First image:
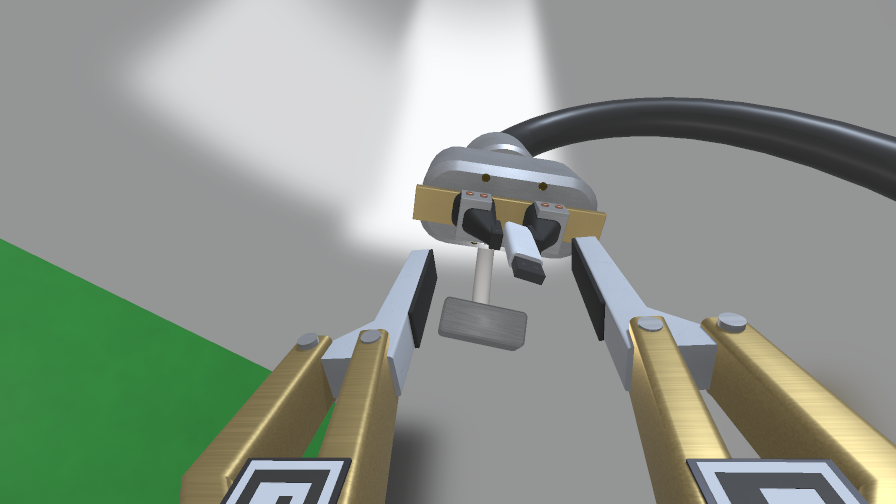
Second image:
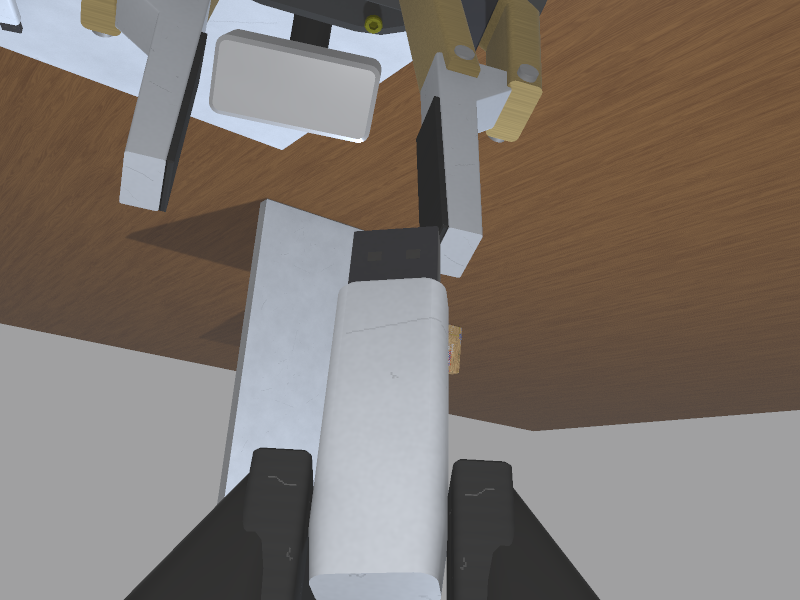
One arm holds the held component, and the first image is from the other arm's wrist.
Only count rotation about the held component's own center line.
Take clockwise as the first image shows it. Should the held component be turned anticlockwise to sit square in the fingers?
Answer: Yes

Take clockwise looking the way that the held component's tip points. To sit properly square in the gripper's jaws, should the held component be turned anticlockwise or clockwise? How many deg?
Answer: Clockwise, 10 degrees

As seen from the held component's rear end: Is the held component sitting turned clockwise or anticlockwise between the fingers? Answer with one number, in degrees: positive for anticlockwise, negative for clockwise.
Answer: 10

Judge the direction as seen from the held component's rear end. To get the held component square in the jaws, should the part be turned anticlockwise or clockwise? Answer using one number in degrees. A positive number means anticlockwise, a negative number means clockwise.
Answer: -10
